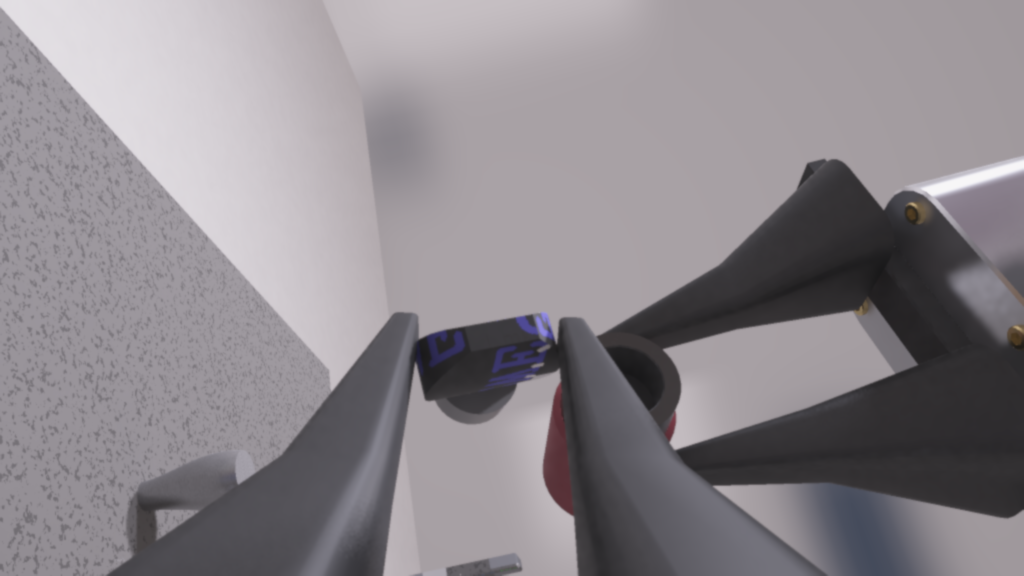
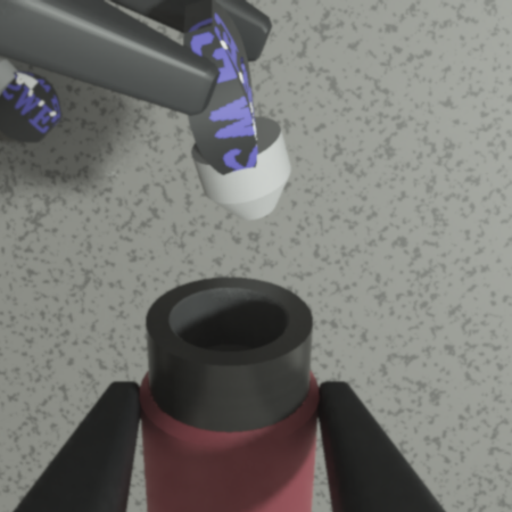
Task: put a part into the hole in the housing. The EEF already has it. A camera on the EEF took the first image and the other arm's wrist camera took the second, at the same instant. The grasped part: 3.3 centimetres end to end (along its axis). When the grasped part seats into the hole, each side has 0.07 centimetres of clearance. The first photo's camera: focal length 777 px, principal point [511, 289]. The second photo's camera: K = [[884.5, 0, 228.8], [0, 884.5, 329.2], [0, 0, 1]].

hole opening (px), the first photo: [623, 380]
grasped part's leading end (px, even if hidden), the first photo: [465, 394]
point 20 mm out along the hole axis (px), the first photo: [641, 320]
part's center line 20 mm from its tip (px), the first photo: [486, 359]
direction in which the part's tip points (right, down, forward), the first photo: [-0.22, 0.41, 0.89]
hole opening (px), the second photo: [229, 317]
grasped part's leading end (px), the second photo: [255, 207]
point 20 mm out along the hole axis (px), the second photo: [229, 179]
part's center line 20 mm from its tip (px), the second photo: [222, 96]
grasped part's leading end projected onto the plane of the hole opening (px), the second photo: [255, 219]
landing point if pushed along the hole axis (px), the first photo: [465, 400]
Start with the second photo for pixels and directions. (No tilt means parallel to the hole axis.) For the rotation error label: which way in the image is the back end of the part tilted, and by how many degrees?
Left, 15.2°
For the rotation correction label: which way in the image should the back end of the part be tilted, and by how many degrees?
Right, 15.2°
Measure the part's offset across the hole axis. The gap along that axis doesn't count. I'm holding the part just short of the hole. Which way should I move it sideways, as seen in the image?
Left.
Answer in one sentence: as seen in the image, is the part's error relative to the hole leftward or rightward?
Its error is rightward.
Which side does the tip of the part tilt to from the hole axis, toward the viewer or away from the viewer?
away
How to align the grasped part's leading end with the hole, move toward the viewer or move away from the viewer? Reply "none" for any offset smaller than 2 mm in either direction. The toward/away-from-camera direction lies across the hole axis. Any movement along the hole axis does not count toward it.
toward
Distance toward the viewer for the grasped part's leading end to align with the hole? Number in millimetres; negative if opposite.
30.7
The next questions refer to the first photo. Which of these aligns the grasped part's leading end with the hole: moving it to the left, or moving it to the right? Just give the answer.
right
